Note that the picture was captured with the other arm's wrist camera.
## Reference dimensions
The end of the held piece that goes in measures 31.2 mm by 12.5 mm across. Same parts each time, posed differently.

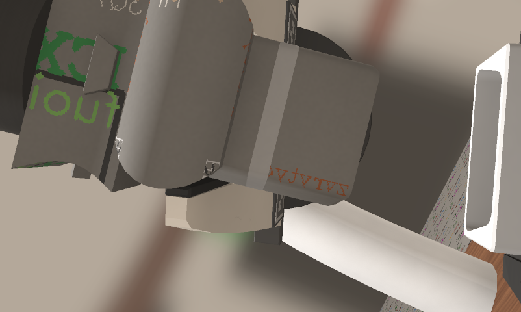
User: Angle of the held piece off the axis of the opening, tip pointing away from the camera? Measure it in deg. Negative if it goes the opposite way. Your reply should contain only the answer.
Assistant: 13.1
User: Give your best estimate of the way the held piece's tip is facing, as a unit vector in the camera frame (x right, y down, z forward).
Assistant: [0.97, 0.24, 0.04]

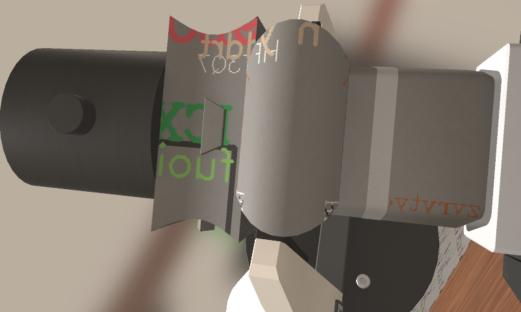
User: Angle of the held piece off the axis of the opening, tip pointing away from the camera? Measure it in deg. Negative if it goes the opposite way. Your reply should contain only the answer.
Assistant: 0.2
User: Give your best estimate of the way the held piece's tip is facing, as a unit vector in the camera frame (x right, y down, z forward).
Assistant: [0.98, 0.08, -0.19]

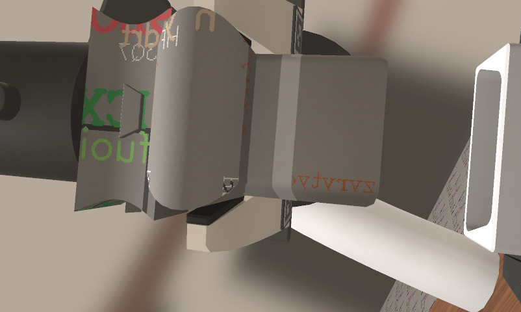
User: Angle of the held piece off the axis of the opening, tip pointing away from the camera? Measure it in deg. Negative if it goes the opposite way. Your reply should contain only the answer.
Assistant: 0.2
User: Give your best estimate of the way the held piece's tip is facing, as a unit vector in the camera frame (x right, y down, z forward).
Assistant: [0.98, 0.07, -0.19]

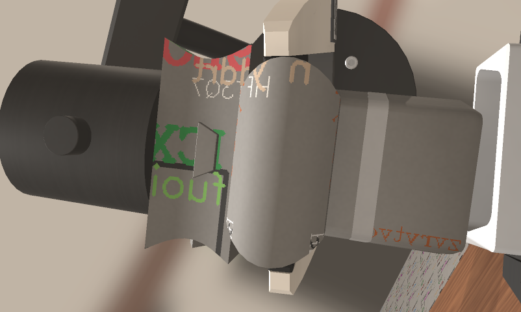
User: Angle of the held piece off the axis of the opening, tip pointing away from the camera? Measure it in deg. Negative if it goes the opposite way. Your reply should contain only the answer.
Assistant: 0.3
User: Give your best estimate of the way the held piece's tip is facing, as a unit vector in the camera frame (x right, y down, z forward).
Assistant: [0.98, 0.12, -0.19]

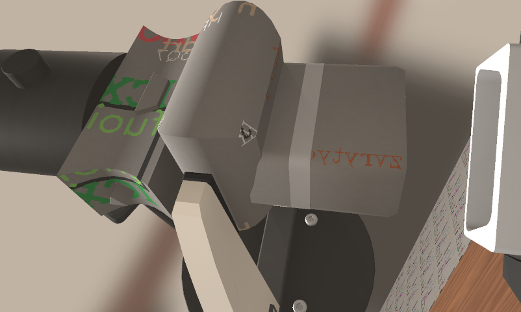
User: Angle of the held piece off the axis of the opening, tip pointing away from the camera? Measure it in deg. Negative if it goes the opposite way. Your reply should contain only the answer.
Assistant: 0.0
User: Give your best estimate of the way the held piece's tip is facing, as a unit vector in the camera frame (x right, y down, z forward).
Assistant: [0.98, 0.08, -0.19]
